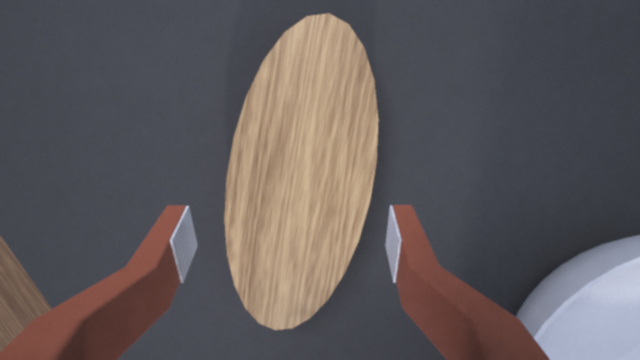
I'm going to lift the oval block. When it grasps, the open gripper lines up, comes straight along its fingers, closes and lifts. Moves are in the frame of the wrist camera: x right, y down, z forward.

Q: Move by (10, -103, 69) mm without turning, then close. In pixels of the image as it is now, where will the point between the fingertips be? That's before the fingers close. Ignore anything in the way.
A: (318, 12)

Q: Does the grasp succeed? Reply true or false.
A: false

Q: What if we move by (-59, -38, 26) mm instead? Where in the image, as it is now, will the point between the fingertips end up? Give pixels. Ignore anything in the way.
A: (152, 126)

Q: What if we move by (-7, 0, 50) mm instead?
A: (284, 213)

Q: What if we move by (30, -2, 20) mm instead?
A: (369, 216)
